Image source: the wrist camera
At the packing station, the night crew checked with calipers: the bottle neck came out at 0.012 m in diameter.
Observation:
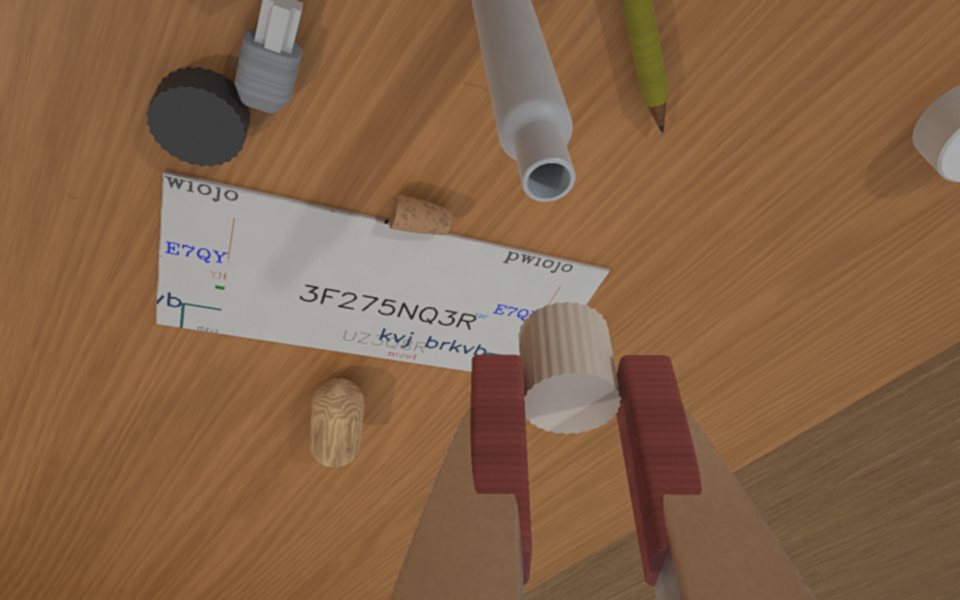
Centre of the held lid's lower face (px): [563, 334]
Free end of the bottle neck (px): [548, 181]
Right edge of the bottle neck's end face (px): [575, 174]
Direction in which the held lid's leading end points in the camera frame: [0.00, -0.68, 0.73]
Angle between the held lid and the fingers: 0.0°
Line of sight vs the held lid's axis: 46.7°
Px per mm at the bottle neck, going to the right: 4.5
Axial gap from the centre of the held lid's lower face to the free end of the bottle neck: 30 mm
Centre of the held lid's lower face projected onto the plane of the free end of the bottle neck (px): [540, 238]
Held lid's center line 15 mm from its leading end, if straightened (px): [576, 392]
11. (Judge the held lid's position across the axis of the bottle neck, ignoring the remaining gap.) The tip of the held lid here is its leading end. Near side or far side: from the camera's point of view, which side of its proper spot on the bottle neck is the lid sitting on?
Far side
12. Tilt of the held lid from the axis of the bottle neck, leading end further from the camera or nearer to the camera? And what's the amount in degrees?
Further, 5.0°
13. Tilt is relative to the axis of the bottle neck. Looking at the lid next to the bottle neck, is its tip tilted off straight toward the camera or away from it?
Its tip is tilted off away from the camera.
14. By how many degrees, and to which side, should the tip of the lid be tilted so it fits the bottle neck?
4.7° to the left
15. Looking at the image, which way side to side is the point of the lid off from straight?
Right
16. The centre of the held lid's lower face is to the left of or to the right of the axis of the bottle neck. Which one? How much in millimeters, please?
Left, 5 mm
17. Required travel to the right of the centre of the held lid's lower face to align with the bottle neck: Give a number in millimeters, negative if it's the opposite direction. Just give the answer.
5
